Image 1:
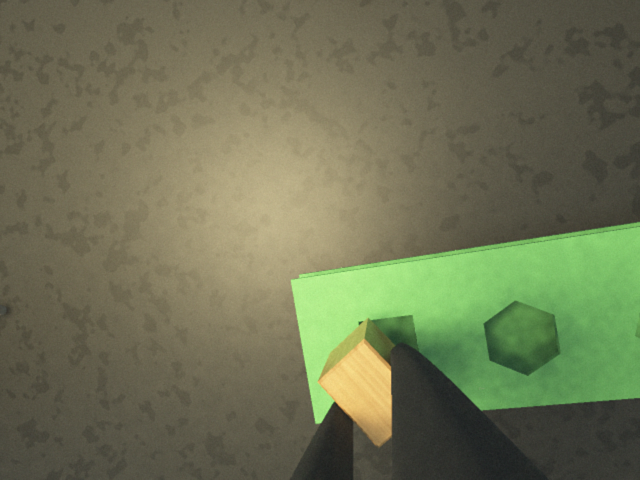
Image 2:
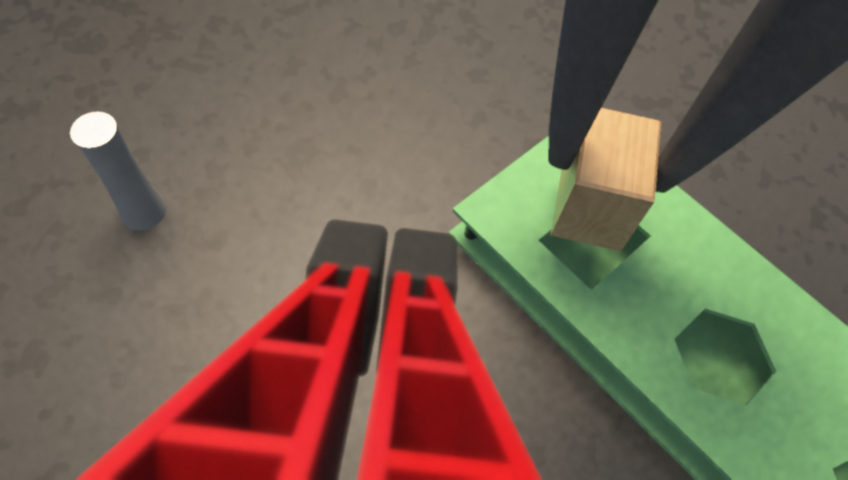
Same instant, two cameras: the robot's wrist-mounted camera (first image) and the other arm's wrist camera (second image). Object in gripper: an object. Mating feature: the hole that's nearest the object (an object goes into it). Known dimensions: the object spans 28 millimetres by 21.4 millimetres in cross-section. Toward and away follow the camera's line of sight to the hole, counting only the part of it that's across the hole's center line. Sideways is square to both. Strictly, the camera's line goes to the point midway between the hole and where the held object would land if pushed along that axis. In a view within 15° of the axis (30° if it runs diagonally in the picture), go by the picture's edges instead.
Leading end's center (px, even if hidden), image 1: [373, 360]
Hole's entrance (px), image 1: [390, 352]
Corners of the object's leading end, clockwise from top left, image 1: [333, 352], [368, 319], [415, 369], [379, 401]
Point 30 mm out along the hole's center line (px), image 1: [392, 384]
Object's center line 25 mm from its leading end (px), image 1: [371, 388]
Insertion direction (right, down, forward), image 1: [0.16, -0.04, 0.99]
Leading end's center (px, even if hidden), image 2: [589, 206]
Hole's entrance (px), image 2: [595, 238]
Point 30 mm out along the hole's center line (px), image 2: [624, 187]
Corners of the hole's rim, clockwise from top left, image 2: [537, 240], [598, 189], [651, 236], [591, 290]
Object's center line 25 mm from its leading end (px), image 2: [615, 159]
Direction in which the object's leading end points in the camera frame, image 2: [-0.06, 0.47, 0.88]
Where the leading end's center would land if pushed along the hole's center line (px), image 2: [581, 221]
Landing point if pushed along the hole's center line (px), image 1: [374, 351]
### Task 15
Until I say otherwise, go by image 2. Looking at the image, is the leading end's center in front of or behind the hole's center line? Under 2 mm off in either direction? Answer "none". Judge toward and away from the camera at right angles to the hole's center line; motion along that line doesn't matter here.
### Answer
Behind
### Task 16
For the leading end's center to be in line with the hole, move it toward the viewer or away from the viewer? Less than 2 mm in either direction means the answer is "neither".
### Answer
Toward
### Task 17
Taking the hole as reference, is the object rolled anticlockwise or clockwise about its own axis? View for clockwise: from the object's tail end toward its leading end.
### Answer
Anticlockwise
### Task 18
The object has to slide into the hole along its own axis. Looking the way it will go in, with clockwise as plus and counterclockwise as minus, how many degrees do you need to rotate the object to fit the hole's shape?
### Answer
+35°
